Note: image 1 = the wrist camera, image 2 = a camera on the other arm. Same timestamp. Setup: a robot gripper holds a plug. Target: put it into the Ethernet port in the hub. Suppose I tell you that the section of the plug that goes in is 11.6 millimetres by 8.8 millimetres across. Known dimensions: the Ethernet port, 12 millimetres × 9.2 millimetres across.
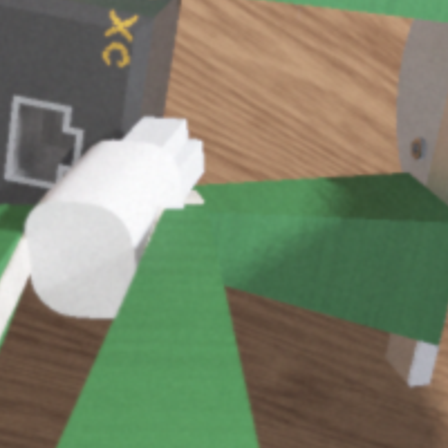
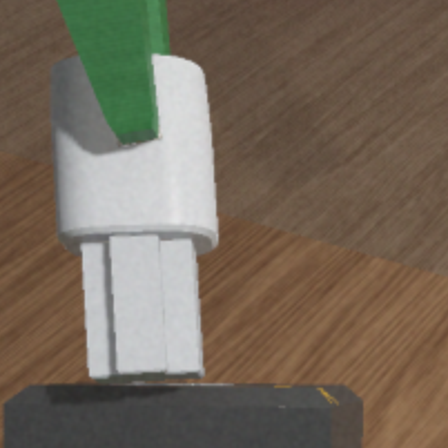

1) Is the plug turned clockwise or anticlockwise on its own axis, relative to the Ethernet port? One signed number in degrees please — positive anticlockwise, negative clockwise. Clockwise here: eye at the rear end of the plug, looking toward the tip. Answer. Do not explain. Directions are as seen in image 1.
12
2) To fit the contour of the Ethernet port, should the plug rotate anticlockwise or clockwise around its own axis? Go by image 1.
Clockwise
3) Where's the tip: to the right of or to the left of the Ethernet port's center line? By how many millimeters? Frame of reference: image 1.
20.2 mm right
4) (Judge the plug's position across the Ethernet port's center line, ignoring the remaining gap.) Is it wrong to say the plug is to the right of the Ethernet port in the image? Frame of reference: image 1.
No
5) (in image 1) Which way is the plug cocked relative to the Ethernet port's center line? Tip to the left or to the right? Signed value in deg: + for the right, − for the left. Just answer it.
7
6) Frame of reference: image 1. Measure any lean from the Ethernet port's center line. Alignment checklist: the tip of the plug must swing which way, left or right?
left
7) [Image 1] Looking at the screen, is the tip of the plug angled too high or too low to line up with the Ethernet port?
Too high
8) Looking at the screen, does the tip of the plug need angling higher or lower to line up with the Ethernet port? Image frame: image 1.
Lower
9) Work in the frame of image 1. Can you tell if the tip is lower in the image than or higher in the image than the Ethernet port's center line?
Lower
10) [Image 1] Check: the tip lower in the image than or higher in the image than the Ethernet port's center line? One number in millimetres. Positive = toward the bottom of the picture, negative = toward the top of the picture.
1.1
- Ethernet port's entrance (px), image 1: (37,143)
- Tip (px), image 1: (168,153)
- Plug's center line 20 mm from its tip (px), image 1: (121,210)
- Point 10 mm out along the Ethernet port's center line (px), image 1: (17,165)
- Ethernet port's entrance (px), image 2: (176,384)
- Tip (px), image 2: (148,378)
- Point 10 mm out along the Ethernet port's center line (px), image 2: (175,307)
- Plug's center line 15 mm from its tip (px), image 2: (140,246)
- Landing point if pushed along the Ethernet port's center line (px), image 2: (148,388)
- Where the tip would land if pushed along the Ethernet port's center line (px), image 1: (169,150)
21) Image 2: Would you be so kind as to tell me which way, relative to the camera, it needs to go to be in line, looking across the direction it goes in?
Away from the camera
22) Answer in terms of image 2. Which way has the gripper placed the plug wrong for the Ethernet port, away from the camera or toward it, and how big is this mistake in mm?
Toward the camera, 20.0 mm.
